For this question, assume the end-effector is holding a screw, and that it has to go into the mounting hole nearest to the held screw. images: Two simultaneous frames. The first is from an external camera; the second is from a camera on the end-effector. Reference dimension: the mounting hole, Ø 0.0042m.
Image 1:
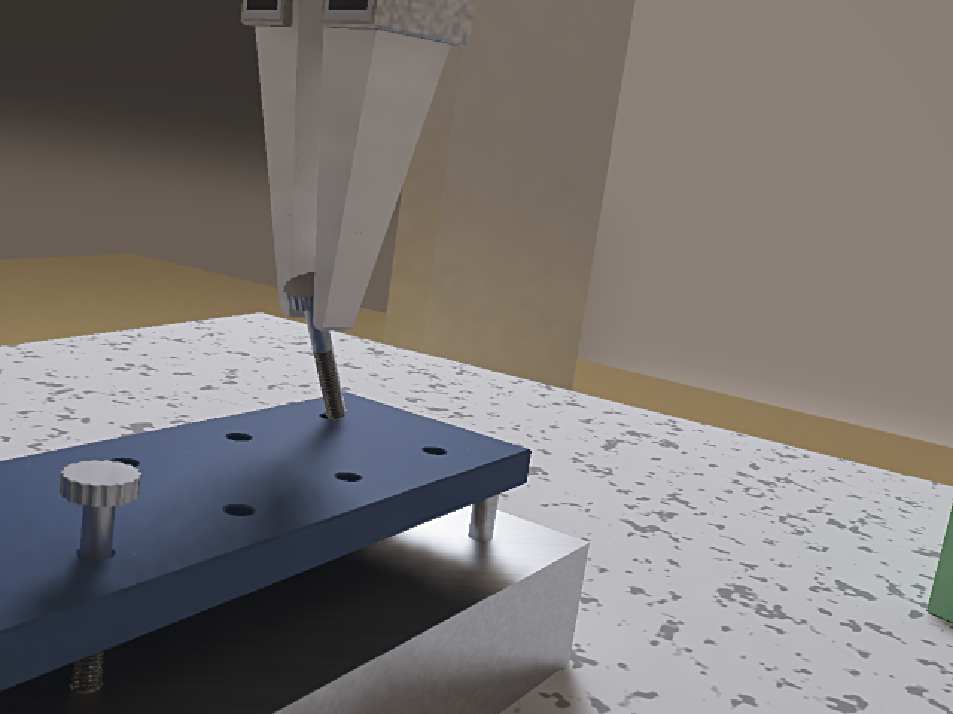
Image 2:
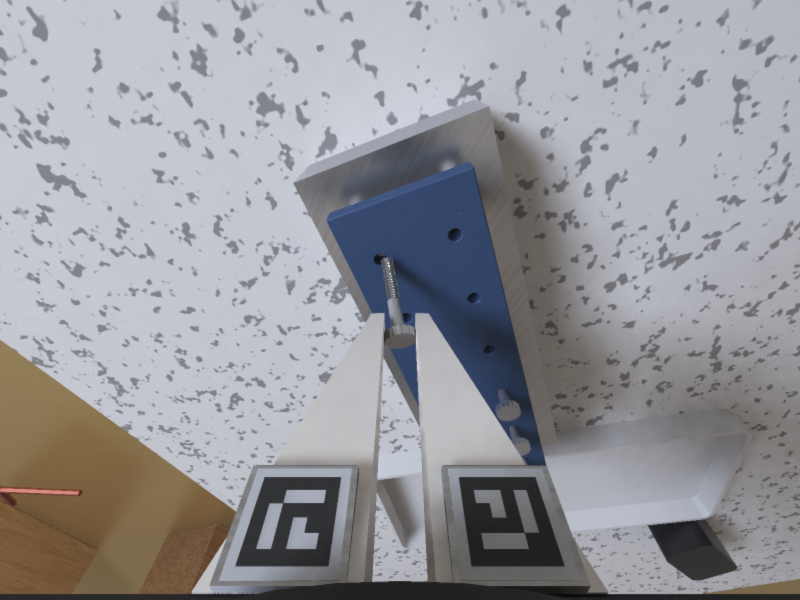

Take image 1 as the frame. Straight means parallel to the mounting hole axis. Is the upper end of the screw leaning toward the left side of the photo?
Yes
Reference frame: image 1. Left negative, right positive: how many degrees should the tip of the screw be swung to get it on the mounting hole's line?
-15°
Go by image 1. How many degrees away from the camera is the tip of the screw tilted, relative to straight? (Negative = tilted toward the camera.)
21°
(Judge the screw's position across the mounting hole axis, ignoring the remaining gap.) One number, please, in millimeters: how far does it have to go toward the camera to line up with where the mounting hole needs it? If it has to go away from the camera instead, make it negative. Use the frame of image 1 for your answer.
-1.7 mm
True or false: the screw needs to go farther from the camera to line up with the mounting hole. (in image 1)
True
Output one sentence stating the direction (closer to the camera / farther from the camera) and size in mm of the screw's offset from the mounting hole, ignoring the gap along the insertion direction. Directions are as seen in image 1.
The screw is 1.7 mm closer to the camera.
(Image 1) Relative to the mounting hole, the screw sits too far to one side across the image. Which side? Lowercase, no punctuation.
right
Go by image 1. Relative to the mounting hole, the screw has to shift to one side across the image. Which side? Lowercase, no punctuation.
left
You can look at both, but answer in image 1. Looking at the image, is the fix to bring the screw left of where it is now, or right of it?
The fix is to bring it left.
